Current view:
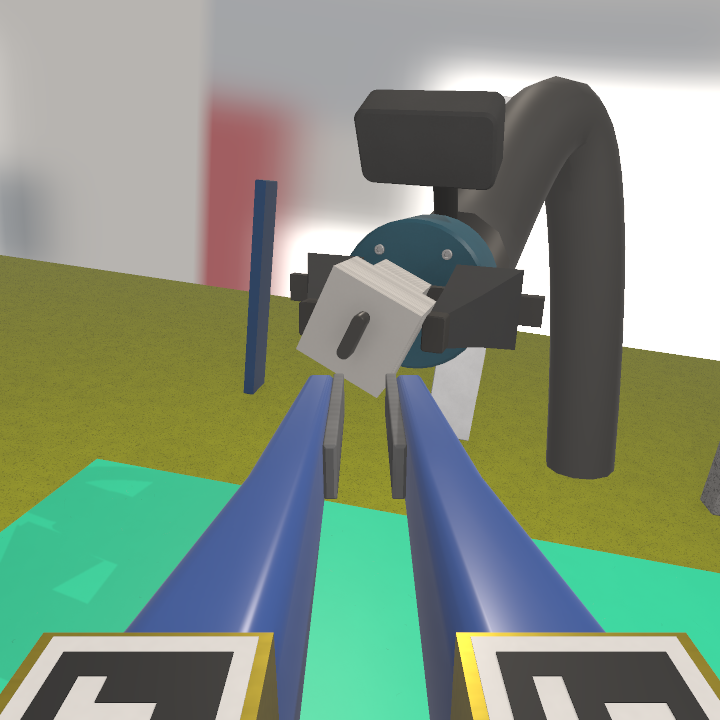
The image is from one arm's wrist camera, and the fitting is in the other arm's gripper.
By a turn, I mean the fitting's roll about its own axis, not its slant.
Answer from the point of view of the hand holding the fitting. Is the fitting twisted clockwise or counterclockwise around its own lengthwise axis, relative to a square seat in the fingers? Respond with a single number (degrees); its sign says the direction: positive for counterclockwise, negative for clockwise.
25
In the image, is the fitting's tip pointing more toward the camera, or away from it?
toward
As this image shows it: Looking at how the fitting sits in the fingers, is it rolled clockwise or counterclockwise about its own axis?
clockwise
